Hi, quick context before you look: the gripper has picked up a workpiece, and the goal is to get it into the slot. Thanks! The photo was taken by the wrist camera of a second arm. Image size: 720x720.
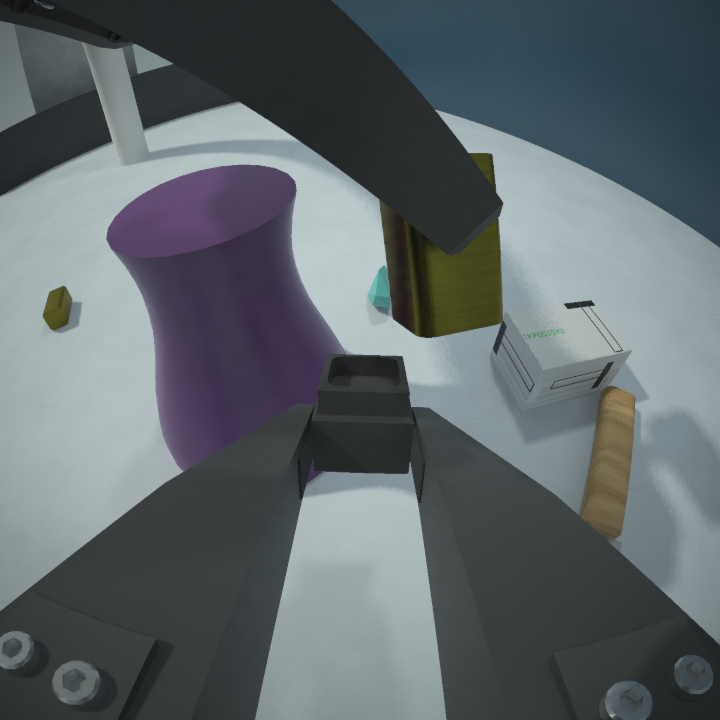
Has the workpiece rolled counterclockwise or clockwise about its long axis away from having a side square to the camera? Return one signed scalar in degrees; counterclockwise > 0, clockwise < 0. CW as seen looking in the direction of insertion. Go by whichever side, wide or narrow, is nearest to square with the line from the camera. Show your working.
Across its leading end, its midline runs from (403, 326) to (484, 311)
Square to the camera, that would run from (400, 321) to (491, 316)
So it's rolled about 25° counterclockwise
Answer: 25

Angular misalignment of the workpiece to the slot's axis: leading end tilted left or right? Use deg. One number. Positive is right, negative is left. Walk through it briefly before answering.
Leading end at (445, 318)
10 mm back along its center line: (442, 264)
If it were straight, that would be at (450, 264)
The difference has a component of 8.5 px left
At about 5.66 px/mm, that's 8.5 / 5.66 = 1.5 mm
Its tail end leans asin(1.5 / 10) = 9° that way, so its leading end points right
Answer: 9

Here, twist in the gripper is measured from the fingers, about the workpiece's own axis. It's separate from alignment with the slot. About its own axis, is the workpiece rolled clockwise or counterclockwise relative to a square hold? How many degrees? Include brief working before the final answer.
Across its leading end, its midline runs from (403, 326) to (484, 311)
Square in the fingers, that would run from (400, 322) to (490, 315)
So it's rolled about 21° counterclockwise
Answer: Counterclockwise, 21°

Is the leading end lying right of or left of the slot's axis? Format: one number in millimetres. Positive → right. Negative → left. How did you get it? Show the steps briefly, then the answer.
Leading end at (445, 318), slot at (364, 370)
Gap along the axis ≈ 21.2 mm
Pushed straight in, it lands at (434, 418)
Its miss has a component of 72.7 px right
Scale that way ≈ 4.4 px/mm
Offset = 72.7 / 4.4 = 16.5 mm
Answer: 16.5

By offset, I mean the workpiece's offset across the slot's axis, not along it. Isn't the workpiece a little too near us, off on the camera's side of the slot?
Yes

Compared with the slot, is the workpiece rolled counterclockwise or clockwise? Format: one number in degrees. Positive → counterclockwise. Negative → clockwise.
16

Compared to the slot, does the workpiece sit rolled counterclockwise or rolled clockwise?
Counterclockwise
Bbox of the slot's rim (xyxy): [325, 355, 401, 387]
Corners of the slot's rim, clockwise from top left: (332, 355), (397, 357), (401, 387), (325, 385)
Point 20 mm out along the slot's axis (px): (366, 292)
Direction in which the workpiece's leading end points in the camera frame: [0.13, 0.92, 0.37]
